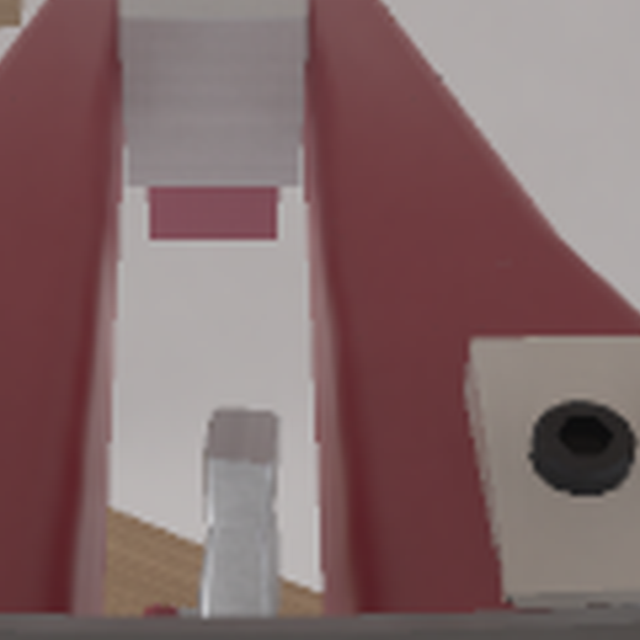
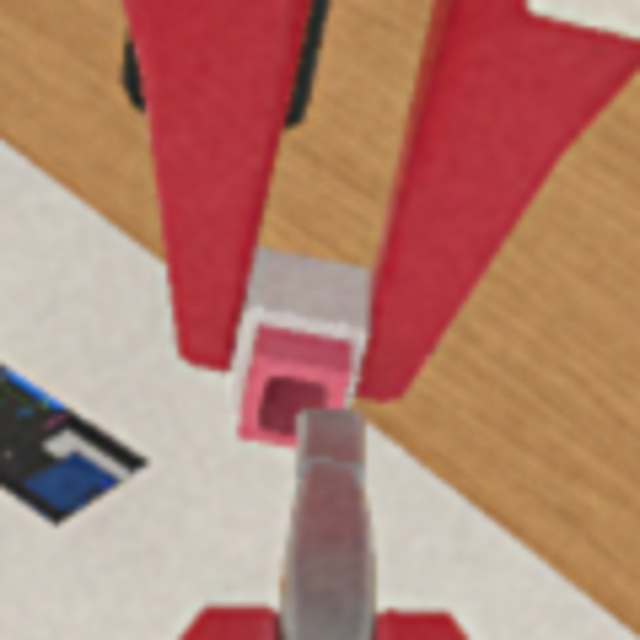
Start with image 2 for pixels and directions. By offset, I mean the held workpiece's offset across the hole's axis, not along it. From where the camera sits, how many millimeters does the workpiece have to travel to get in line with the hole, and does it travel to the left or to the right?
3.8 mm, to the left

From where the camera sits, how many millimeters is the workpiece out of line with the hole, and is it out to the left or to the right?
3.8 mm, to the right

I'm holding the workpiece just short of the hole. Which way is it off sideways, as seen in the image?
Right.

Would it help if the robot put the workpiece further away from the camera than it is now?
Yes

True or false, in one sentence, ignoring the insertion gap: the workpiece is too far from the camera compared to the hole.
False, it is not too far from the camera.
